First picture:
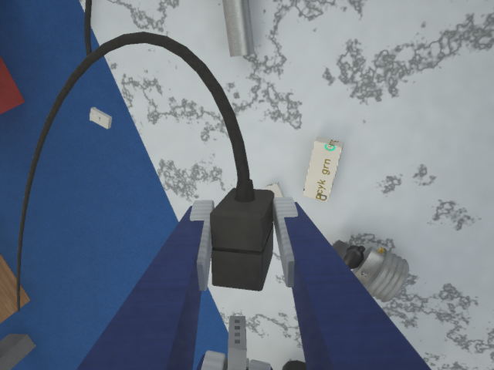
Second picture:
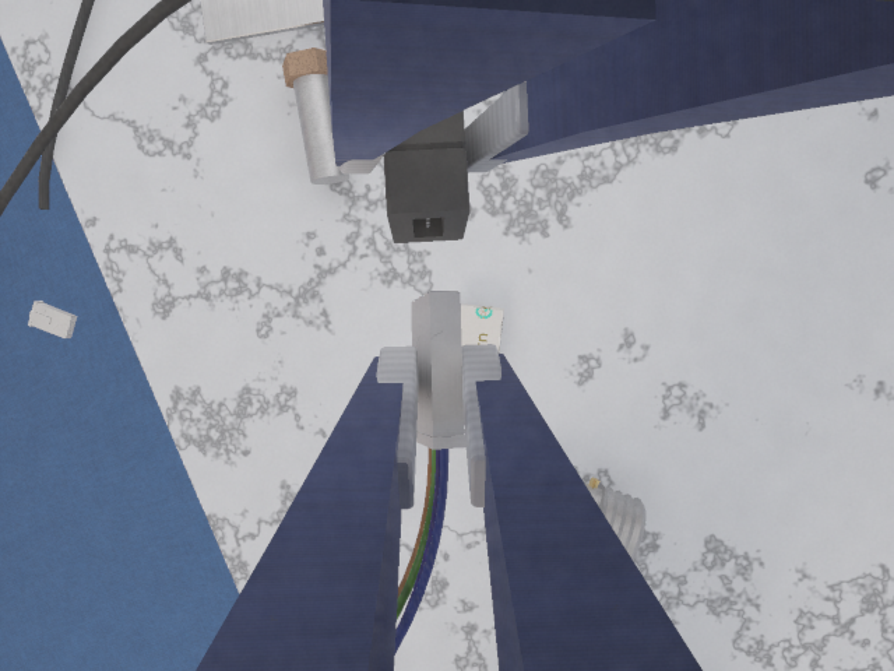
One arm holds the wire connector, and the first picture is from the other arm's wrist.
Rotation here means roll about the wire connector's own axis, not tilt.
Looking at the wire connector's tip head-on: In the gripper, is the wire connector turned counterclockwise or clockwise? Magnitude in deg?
counterclockwise, 15°
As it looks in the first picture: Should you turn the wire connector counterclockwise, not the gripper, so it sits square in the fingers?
no
